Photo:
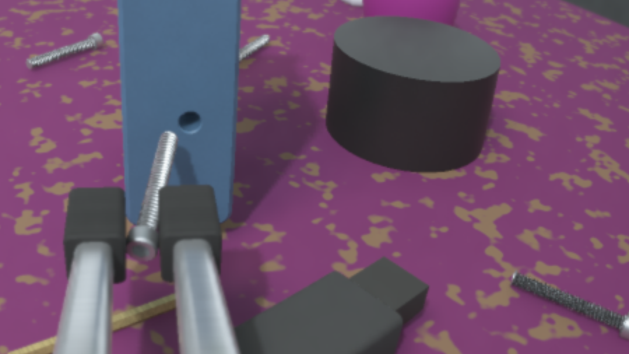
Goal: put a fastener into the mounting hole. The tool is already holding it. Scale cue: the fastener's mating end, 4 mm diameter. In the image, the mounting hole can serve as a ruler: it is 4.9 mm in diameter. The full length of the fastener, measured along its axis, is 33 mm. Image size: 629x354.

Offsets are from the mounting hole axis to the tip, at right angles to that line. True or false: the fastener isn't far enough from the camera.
False

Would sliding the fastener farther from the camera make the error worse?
Yes

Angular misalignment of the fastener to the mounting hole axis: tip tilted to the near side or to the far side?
near side

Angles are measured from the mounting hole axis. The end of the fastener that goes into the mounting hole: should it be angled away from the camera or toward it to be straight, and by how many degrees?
Away from the camera, 8°

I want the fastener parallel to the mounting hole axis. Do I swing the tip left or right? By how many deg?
13° left

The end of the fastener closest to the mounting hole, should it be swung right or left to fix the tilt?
It should be swung left.
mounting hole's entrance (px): (190, 122)
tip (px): (169, 138)
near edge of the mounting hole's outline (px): (188, 112)
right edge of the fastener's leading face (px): (178, 138)
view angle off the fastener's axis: 39°
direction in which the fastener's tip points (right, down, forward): [0.18, -0.65, 0.74]
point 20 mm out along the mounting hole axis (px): (197, 170)
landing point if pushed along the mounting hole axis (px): (168, 129)
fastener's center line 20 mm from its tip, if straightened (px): (174, 189)
